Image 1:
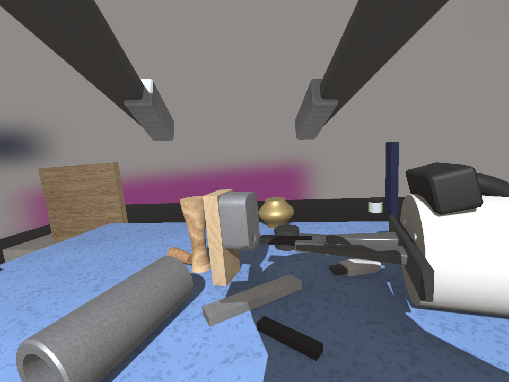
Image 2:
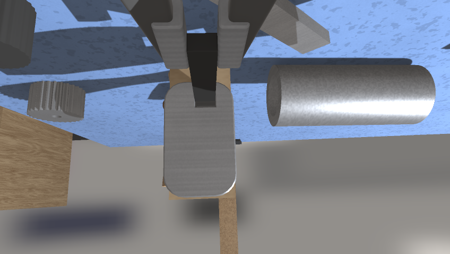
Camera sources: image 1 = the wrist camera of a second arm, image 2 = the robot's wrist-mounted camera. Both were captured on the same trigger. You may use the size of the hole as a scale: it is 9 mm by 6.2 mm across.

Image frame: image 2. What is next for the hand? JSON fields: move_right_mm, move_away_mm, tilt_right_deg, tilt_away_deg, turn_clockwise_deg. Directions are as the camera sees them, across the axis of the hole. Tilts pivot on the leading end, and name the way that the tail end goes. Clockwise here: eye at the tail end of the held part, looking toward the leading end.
{"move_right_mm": 0.0, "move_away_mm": 0.0, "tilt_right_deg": 0, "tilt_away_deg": 0, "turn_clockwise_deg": 0}
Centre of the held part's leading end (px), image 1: [260, 239]
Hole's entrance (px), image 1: [253, 238]
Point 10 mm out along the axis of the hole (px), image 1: [264, 239]
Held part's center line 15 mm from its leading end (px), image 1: [277, 239]
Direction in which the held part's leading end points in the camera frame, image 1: [-0.94, 0.03, 0.34]
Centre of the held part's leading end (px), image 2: [204, 95]
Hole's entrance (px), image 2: [205, 100]
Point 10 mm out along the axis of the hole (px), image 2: [204, 92]
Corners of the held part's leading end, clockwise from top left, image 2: [194, 88], [214, 88], [215, 101], [194, 101]
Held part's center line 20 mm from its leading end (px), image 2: [203, 76]
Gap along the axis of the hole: 6.6 mm
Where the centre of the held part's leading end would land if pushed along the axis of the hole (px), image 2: [205, 100]
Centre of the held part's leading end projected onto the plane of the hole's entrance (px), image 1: [253, 238]
